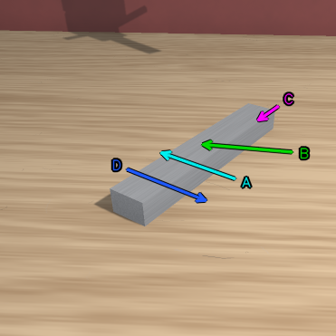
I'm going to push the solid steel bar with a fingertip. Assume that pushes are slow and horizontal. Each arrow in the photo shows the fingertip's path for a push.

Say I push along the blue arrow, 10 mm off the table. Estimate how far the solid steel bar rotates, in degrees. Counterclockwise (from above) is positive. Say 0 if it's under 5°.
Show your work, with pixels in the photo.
The push goes from [127, 169] to [204, 200].
In the photo, it goes mostly right.
The center of mass is at [206, 153].
The push's line passes below the center of mass.
Pushing right, below the center of mass, turns it counterclockwise.
Answer: 30
